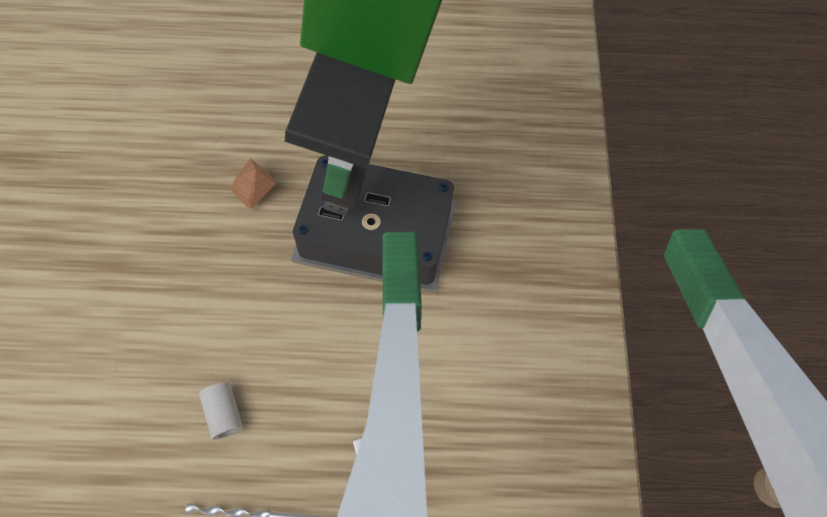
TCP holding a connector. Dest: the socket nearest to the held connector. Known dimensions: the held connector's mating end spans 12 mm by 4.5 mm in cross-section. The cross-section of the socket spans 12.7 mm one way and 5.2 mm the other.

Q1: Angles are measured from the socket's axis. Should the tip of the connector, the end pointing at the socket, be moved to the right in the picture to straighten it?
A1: Yes
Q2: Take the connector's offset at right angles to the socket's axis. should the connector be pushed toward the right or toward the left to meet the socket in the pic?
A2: toward the left
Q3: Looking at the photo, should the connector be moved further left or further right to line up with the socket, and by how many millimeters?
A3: Further left, 3 mm
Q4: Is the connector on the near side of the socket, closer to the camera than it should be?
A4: Yes
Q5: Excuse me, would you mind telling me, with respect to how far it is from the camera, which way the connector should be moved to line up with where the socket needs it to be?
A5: Farther from the camera
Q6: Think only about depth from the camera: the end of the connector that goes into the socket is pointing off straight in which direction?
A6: Away from the camera
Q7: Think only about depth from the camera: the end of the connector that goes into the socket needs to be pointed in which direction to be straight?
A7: Toward the camera
